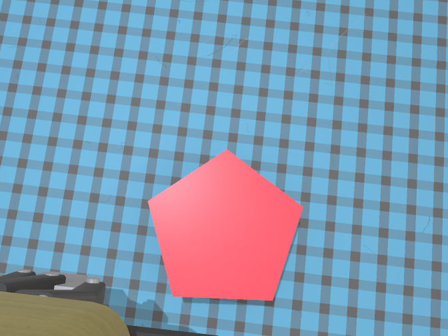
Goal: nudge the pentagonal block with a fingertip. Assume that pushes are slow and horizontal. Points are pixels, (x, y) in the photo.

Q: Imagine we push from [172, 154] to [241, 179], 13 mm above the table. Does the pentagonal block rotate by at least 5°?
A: Yes.
